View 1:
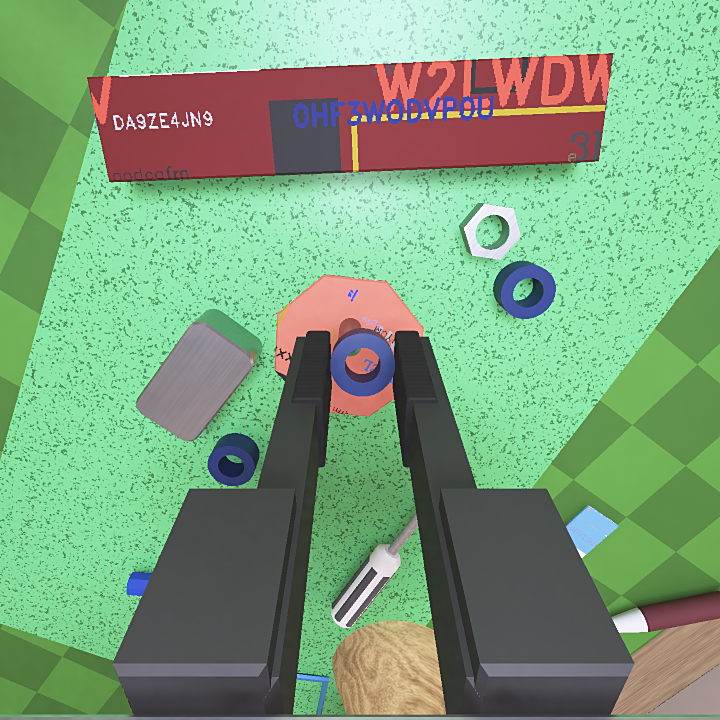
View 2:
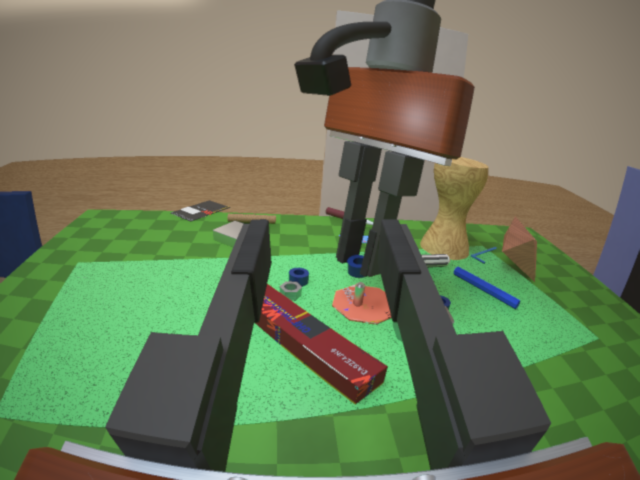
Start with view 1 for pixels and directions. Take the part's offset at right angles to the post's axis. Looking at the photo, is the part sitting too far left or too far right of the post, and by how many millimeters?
Too far right, 5 mm
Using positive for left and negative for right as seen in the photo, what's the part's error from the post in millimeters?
-5 mm
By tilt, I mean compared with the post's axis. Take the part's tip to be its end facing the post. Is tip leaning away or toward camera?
away
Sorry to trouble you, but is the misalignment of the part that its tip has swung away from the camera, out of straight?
Yes
